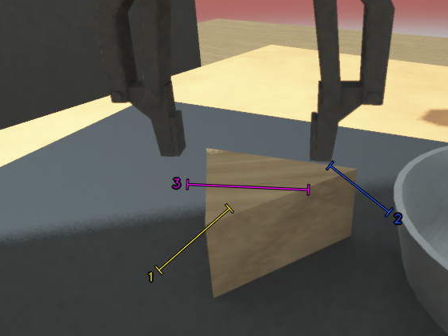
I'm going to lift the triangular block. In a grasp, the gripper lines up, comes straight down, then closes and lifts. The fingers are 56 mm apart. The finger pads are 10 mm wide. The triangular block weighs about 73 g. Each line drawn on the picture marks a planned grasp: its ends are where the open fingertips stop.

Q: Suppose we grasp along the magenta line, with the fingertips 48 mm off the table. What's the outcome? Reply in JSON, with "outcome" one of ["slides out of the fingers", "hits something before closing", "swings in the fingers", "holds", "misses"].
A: {"outcome": "misses"}
